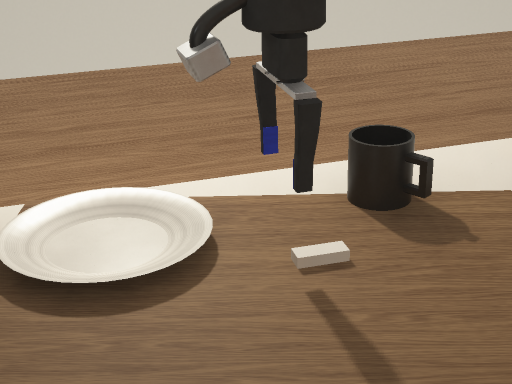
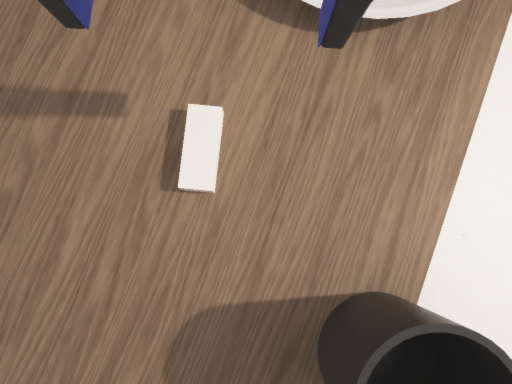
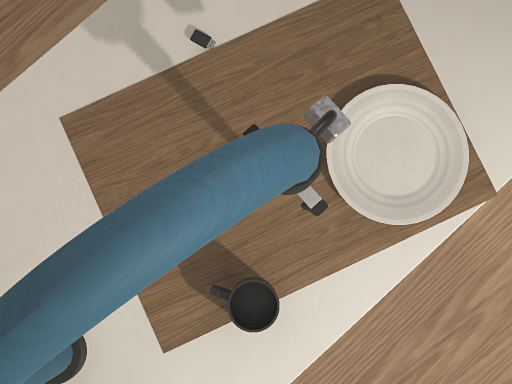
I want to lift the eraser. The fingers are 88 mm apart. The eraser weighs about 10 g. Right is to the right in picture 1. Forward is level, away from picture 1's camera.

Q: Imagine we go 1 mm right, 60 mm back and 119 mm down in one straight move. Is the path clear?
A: No
